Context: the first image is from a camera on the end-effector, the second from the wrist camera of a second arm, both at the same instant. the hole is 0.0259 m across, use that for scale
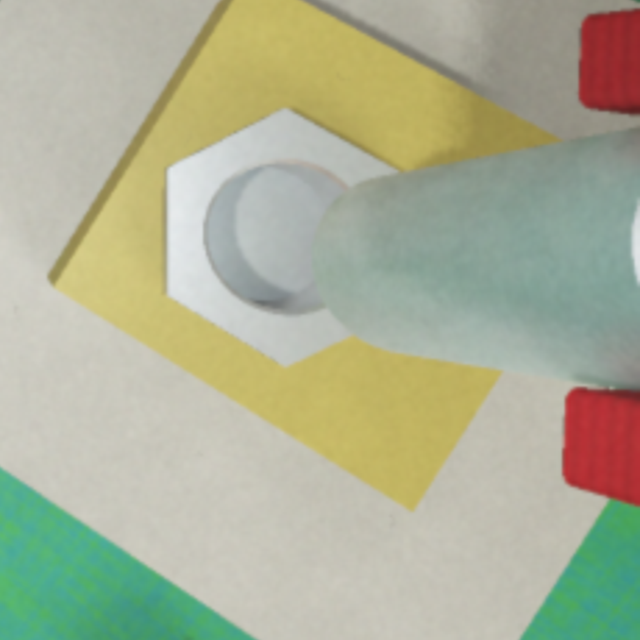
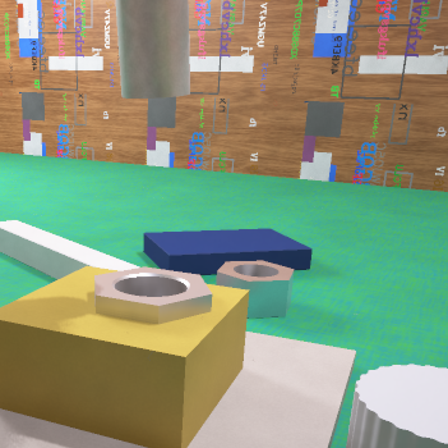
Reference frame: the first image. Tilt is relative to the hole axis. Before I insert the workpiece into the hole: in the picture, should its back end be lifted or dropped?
Dropped
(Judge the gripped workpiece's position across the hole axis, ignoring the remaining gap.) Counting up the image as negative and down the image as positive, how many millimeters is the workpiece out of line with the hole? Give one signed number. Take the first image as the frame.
+1.4 mm
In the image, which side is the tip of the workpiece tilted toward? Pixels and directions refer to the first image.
Left
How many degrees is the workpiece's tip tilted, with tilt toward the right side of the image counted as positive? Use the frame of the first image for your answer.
-4.8°
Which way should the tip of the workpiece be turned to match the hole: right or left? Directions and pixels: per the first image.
Right
